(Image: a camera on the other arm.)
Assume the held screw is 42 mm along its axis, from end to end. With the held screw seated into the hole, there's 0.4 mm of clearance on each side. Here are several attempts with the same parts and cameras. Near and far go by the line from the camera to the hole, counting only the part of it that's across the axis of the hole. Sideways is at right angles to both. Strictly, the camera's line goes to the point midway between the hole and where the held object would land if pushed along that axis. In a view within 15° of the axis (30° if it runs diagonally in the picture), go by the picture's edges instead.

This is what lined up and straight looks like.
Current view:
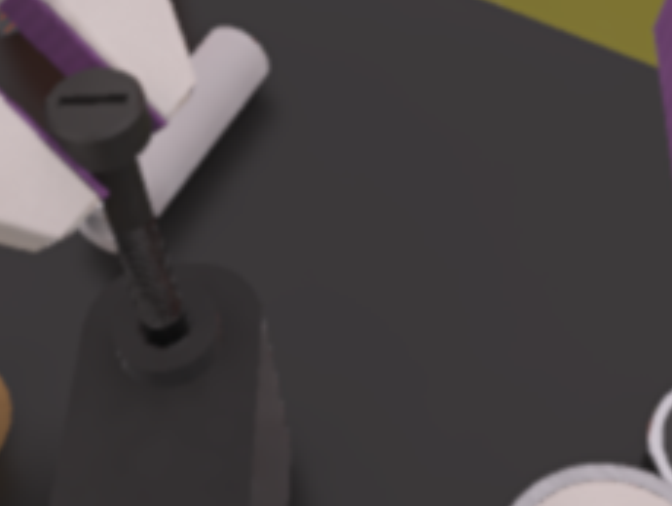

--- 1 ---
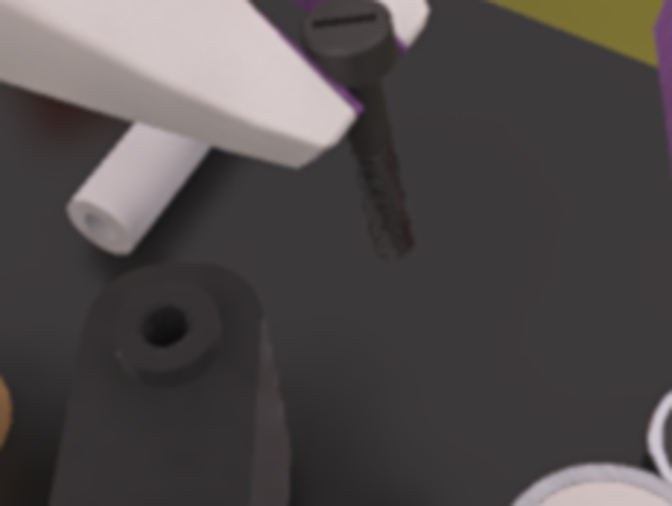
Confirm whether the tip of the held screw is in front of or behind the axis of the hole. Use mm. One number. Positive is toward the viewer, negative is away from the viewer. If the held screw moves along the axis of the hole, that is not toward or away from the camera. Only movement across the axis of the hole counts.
-4.7
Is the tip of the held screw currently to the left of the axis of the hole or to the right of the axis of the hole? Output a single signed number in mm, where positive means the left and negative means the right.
-33.6
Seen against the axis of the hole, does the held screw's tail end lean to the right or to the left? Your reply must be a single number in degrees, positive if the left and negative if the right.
5
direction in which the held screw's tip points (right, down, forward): [0.16, 0.72, 0.67]

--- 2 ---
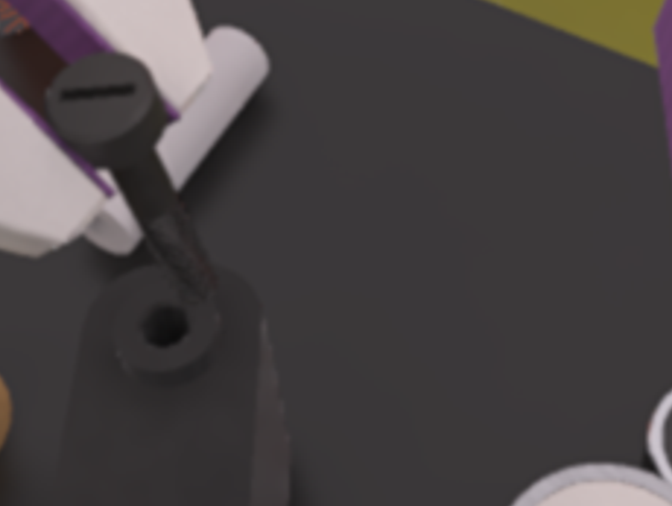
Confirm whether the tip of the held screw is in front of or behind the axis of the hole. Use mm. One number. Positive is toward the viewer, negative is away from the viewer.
5.5
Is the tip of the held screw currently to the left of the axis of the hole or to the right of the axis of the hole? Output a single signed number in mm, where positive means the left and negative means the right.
-5.4
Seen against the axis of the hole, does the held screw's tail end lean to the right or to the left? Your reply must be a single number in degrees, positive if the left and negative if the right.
6
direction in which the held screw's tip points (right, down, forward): [0.13, 0.58, 0.81]

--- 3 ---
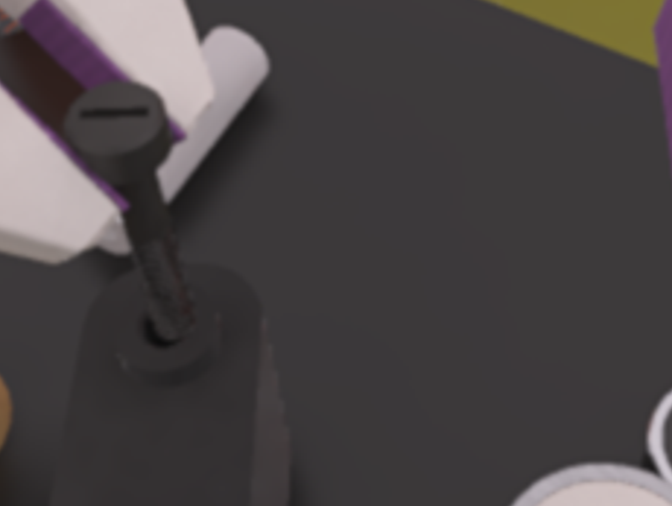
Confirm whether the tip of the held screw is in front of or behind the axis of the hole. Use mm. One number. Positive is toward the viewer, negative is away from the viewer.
1.4
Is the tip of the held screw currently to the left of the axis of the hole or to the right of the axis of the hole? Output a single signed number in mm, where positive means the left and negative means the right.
-1.5
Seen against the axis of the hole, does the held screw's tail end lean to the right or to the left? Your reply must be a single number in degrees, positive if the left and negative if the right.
0
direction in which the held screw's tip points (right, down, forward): [0.06, 0.69, 0.73]

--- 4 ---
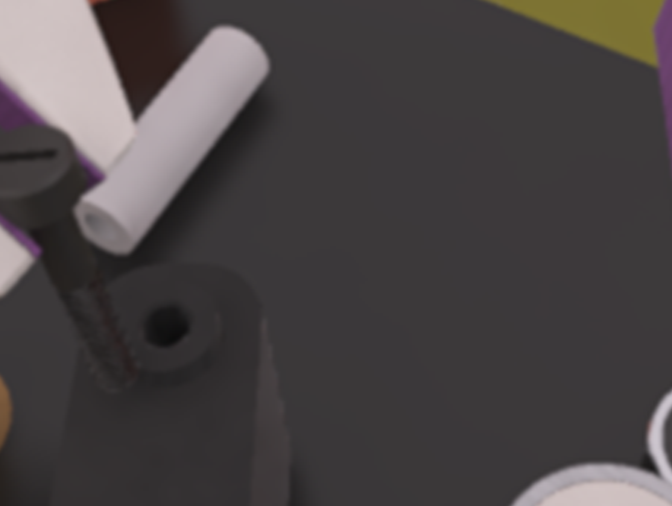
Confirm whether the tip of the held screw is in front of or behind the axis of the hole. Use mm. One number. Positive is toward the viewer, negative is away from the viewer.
5.0
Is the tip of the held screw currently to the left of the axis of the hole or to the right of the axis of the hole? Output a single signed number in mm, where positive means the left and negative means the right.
8.1
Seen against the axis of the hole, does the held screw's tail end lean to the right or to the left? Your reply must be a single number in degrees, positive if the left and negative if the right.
1
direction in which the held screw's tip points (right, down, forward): [0.12, 0.72, 0.68]

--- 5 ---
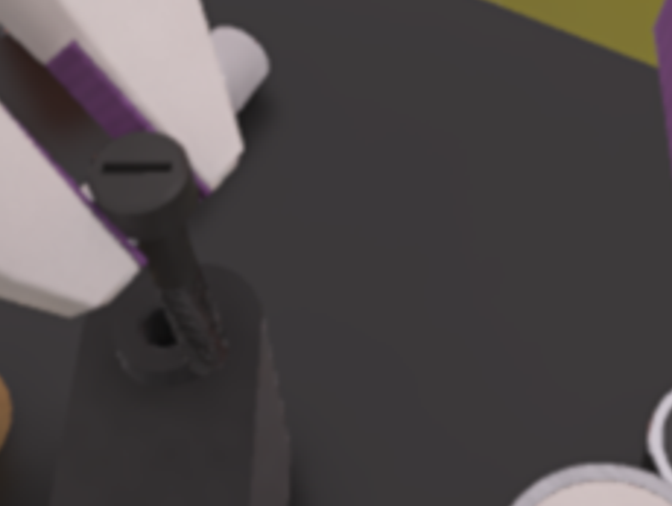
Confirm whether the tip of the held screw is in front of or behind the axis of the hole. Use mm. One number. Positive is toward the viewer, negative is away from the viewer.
7.1
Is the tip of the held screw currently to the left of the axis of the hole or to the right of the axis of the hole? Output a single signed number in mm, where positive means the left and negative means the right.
-4.1
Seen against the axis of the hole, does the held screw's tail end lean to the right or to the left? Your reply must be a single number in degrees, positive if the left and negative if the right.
2
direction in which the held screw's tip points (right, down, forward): [0.09, 0.64, 0.76]

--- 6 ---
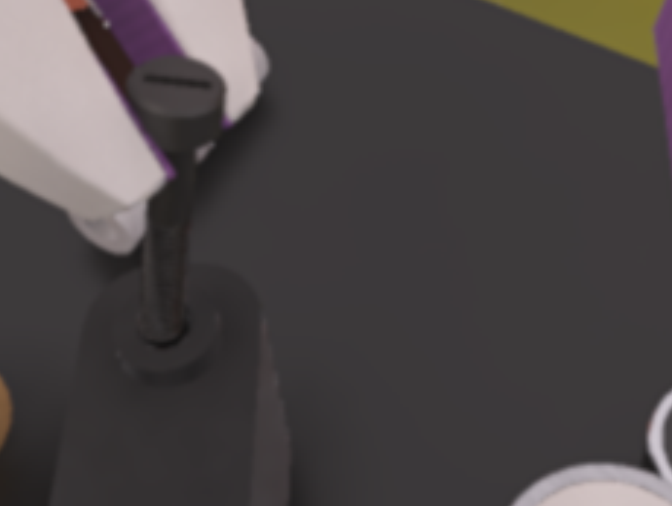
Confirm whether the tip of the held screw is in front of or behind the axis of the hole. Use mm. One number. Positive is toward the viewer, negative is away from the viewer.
1.9
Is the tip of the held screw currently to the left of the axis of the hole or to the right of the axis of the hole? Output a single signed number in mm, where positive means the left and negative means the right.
0.6
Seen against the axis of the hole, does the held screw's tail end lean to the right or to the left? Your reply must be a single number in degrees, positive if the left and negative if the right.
-14
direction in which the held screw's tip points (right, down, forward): [-0.15, 0.78, 0.61]

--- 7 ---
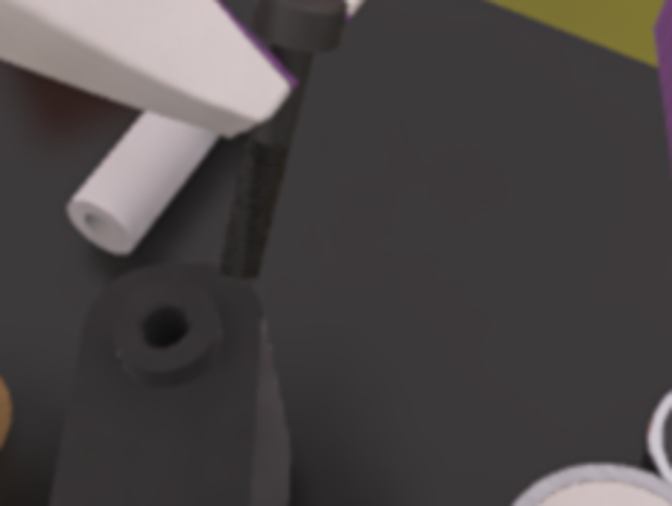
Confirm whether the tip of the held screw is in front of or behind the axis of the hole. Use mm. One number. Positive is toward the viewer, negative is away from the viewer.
-1.2
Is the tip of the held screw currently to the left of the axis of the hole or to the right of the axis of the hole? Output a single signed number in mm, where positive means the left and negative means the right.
-11.4
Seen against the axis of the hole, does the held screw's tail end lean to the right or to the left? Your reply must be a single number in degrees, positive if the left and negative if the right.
-23
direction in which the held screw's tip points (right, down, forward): [-0.24, 0.88, 0.40]
